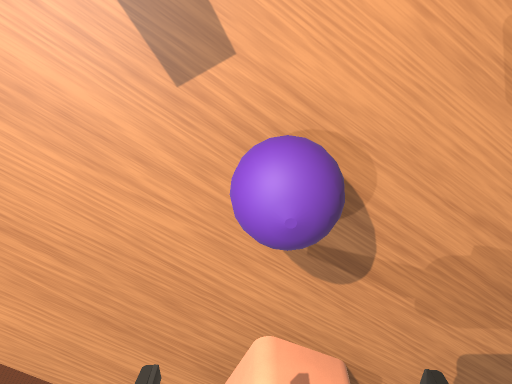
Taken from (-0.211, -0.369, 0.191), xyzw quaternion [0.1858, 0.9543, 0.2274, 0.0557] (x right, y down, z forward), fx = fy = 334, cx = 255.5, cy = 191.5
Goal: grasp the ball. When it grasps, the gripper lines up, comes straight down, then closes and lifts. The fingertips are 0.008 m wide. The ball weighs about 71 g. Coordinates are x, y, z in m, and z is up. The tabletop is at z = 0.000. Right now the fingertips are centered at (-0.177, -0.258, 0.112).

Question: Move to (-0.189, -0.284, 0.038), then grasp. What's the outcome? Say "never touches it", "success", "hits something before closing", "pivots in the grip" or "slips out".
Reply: success

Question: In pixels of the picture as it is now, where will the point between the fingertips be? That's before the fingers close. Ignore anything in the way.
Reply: (285, 206)
